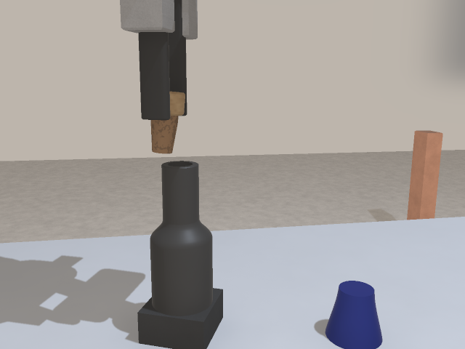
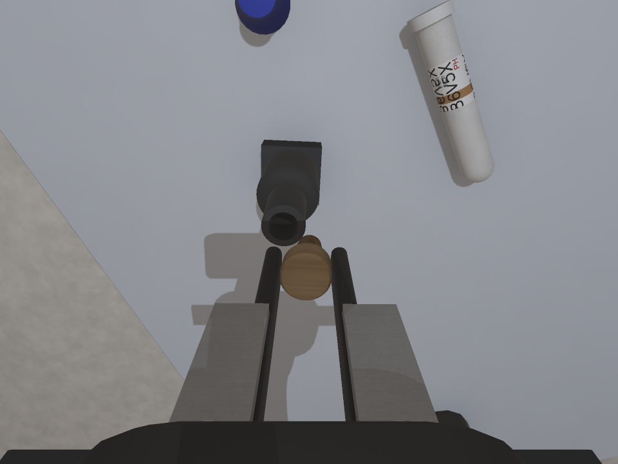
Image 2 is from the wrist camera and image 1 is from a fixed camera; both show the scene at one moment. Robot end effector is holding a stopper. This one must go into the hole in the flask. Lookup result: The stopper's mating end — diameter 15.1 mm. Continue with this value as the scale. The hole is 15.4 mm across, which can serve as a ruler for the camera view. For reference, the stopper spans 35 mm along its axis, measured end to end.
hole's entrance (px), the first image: [180, 164]
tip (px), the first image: [162, 152]
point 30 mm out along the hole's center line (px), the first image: [179, 114]
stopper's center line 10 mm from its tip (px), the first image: [163, 134]
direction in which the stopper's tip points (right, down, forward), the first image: [-0.10, 0.98, 0.17]
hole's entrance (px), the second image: [283, 226]
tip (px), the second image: [309, 245]
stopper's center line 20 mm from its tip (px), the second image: [307, 263]
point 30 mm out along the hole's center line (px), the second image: [279, 254]
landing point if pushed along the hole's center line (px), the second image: [309, 237]
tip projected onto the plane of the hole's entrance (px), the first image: [162, 167]

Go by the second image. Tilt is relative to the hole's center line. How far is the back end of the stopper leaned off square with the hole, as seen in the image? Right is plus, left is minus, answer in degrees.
-3°

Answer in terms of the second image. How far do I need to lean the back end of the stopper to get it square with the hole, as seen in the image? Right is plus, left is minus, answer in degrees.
3°

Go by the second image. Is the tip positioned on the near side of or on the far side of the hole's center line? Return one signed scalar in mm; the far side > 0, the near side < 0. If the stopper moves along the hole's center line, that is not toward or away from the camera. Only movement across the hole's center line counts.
5.2

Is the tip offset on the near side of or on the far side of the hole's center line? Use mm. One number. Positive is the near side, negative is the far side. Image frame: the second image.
-5.2

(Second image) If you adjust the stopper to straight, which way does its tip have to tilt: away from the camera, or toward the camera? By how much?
Toward the camera, 5 degrees
